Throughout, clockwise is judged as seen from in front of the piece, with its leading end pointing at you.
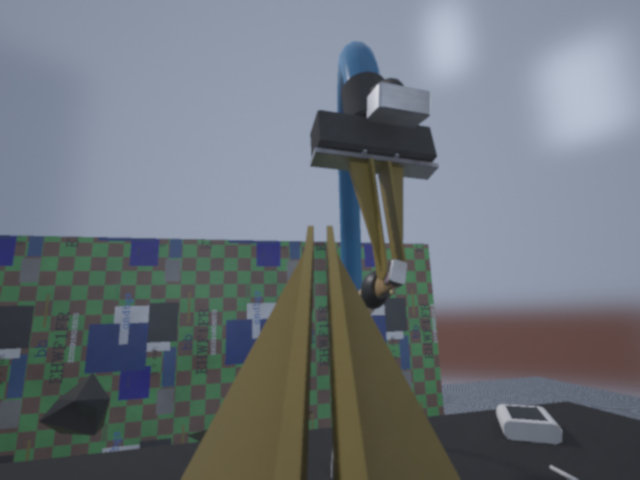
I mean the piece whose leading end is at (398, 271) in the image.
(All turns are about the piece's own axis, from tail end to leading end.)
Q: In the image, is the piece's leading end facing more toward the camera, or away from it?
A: Toward

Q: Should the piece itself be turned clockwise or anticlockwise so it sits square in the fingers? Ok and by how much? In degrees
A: Anticlockwise, 16°
